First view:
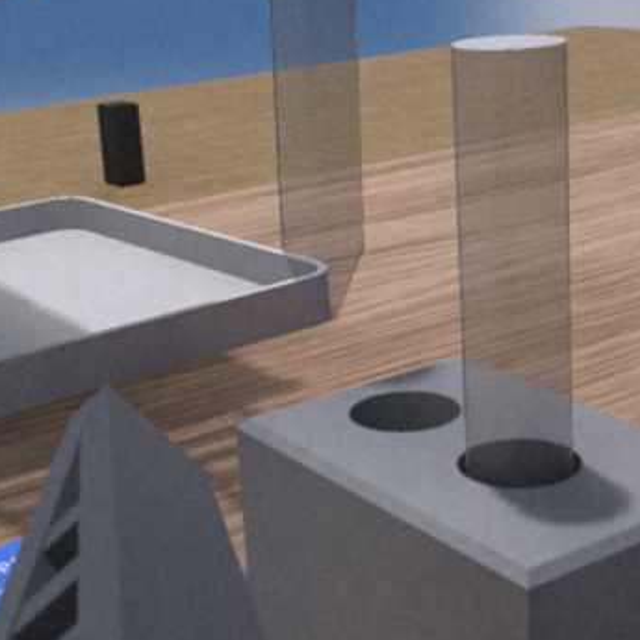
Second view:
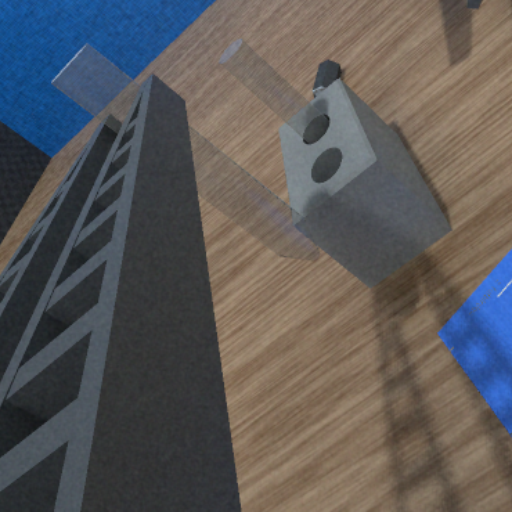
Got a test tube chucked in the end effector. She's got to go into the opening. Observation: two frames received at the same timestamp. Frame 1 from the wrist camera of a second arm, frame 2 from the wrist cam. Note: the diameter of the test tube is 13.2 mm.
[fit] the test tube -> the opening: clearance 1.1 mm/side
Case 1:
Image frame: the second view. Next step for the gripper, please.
Shift the test tube 25.3 mm toward the top of the picture and 27.7 mm away from the viewer. Then guide it straight in.

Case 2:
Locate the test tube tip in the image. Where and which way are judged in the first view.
(325, 318)

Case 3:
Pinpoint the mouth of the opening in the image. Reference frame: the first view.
(405, 410)

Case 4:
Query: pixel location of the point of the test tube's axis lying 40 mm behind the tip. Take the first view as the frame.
(315, 71)

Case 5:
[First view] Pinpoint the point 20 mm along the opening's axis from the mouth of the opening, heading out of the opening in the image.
(398, 271)

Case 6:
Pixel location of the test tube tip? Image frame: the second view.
(316, 255)

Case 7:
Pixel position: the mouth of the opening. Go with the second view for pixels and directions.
(326, 164)

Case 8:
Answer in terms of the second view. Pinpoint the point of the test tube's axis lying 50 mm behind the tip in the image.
(196, 162)

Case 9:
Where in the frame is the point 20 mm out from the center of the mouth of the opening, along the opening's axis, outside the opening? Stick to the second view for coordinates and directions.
(291, 133)

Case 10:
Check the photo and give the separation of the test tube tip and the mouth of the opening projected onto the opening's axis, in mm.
2.6 mm

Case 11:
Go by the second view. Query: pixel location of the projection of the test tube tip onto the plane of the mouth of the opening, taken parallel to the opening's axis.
(321, 260)

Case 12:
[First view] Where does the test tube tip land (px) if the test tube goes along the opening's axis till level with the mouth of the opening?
(326, 334)

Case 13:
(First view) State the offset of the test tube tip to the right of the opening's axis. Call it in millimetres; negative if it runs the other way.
-11.0

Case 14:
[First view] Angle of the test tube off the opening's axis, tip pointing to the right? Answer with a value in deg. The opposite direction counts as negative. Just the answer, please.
-1
